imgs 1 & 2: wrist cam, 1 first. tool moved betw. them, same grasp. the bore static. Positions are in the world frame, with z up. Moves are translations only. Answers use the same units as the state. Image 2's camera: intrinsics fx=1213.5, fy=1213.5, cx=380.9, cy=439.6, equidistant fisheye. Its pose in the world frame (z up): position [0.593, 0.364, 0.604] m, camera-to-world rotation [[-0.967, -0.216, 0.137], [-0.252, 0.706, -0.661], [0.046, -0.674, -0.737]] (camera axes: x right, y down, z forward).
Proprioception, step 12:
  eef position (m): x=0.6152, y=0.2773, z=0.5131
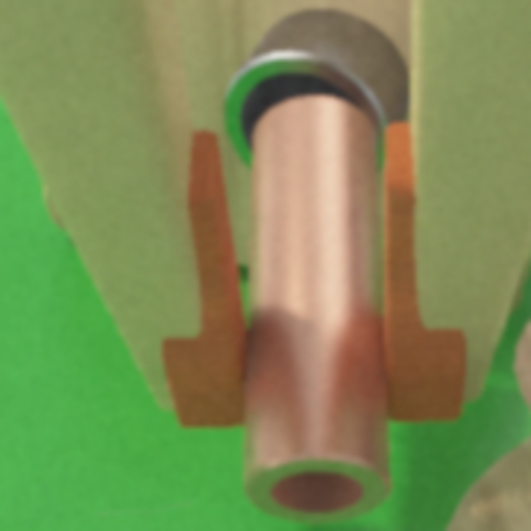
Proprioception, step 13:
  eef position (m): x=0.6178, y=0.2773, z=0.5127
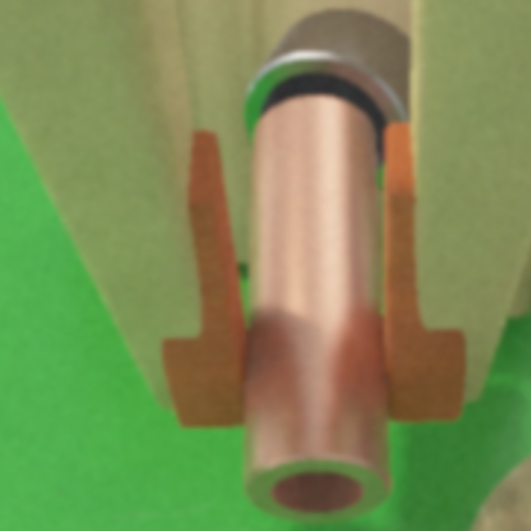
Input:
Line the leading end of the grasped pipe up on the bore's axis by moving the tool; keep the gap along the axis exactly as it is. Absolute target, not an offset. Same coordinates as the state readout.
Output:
x=0.6178, y=0.2773, z=0.5117
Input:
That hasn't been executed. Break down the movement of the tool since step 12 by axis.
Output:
x=0.0026, y=0.0000, z=-0.0004
